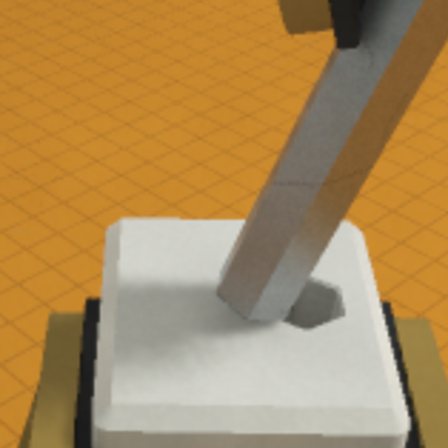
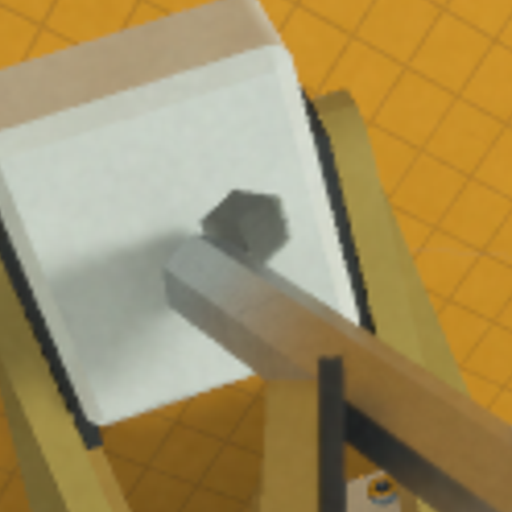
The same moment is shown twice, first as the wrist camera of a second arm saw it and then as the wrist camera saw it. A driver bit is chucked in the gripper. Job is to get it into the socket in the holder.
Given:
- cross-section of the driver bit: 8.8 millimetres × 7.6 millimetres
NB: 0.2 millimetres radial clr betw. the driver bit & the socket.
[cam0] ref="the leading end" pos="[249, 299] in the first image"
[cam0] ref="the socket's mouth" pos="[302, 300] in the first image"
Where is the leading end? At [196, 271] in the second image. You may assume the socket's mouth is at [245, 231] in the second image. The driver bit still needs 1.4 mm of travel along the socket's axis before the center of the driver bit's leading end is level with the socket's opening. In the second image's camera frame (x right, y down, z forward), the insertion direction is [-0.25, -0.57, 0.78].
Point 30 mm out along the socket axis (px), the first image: [340, 28]

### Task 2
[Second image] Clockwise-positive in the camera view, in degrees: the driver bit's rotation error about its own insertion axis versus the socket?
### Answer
10°

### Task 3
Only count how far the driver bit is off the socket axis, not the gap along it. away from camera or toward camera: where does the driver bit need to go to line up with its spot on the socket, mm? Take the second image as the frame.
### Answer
toward camera, 1.4 mm
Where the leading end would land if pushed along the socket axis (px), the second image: [194, 264]

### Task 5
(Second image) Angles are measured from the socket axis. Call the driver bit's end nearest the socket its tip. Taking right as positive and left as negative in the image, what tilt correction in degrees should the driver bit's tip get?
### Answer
19°
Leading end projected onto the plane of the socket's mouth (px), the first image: [248, 309]

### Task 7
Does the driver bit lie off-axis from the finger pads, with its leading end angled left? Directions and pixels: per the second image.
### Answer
Yes

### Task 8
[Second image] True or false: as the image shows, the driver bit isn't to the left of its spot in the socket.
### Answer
False

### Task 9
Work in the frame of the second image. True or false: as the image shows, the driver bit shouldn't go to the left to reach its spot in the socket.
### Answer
True
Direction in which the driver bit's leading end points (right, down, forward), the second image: [-0.55, -0.41, 0.73]
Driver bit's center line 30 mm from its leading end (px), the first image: [391, 38]
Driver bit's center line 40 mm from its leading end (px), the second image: [441, 445]
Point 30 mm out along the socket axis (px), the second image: [318, 401]

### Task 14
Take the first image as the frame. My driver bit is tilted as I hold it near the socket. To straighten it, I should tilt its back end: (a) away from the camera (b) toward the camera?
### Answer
b
